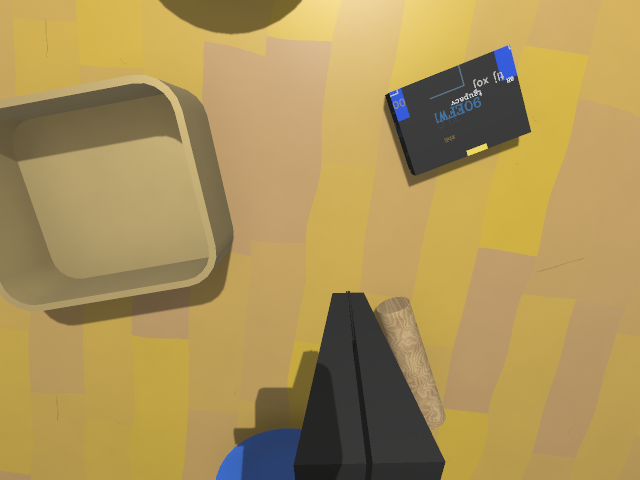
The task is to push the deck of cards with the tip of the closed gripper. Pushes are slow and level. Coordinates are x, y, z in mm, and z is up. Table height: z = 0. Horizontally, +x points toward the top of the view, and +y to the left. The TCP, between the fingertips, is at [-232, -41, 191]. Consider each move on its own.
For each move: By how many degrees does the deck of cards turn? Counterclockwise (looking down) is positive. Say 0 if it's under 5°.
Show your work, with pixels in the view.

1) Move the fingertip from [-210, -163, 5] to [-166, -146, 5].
Center of mass: [456, 113]
Path: [478, 191] to [463, 137]
Looking along the push, its line passes 1 mm right of the center of mass.
That leaves almost no lever to turn it.
Answer: 0

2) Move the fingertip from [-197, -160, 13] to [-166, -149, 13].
Center of mass: [456, 113]
Path: [481, 176] to [470, 137]
Looking along the push, its line passes 3 mm right of the center of mass.
That leaves almost no lever to turn it.
Answer: 0
